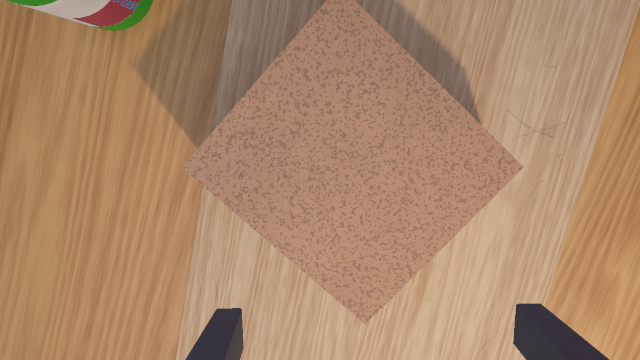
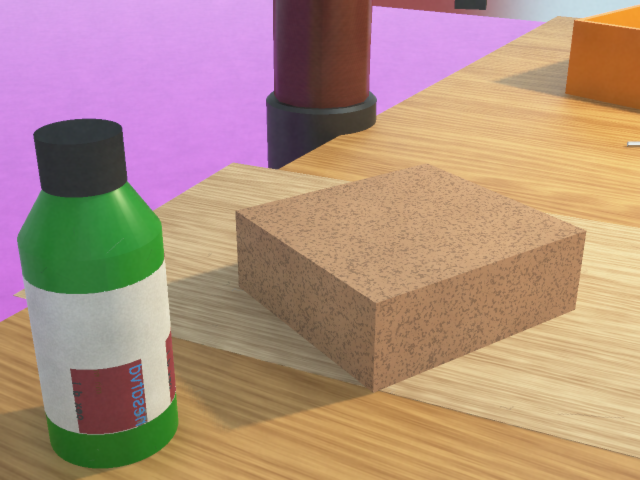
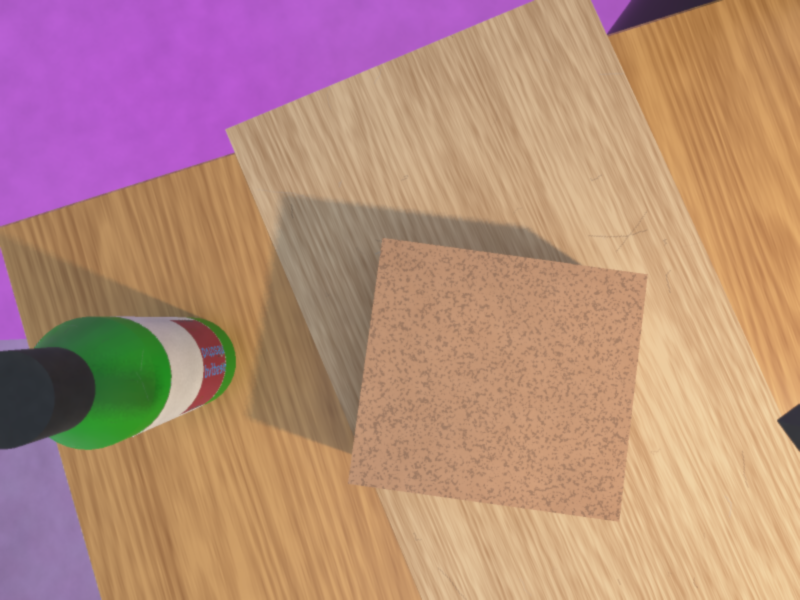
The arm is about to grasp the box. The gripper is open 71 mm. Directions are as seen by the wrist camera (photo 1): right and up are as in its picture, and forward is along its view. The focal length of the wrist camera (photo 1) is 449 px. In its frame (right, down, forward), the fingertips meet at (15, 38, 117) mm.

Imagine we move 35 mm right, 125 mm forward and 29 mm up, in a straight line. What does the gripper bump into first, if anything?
The box

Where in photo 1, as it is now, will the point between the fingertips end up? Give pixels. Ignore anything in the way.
(413, 197)
